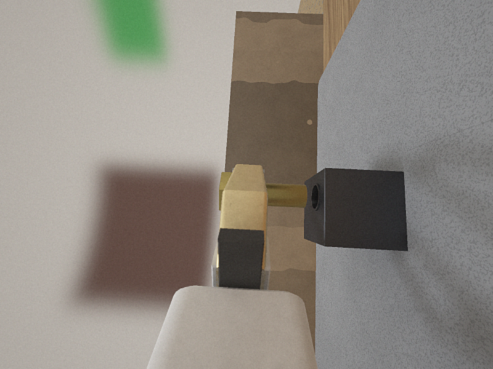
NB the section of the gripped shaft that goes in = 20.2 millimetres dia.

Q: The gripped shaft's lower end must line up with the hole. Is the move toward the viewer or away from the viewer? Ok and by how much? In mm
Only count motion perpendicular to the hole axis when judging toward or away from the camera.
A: Hard to tell from this view: somewhere between 11 mm toward and 3 mm away. A closer look or another angle would help.
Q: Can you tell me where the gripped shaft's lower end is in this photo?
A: (304, 196)
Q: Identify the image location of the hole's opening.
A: (314, 196)
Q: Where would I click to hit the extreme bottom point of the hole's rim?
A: (314, 208)
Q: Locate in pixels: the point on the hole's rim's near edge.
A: (318, 197)
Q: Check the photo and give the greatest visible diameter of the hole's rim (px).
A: 24
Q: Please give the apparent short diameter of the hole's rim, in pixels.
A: 7
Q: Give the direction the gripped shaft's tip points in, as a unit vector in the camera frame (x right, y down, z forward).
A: [1.00, 0.05, -0.02]
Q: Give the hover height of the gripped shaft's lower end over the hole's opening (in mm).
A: 9
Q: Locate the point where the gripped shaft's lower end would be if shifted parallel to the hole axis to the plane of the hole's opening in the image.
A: (314, 196)
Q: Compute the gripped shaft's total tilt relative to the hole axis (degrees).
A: 0
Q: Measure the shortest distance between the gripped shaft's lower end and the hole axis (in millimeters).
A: 0
